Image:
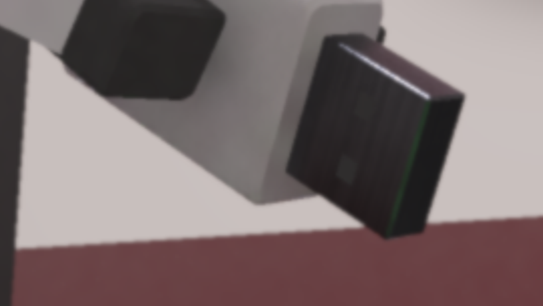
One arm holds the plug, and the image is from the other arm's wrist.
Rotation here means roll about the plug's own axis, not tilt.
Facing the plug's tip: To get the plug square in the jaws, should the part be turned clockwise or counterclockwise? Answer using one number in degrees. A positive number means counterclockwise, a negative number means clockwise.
-6.7
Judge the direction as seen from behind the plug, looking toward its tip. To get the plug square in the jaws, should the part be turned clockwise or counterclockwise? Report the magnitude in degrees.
Counterclockwise, 6.7 degrees
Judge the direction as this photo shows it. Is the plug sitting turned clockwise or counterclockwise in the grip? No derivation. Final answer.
Counterclockwise
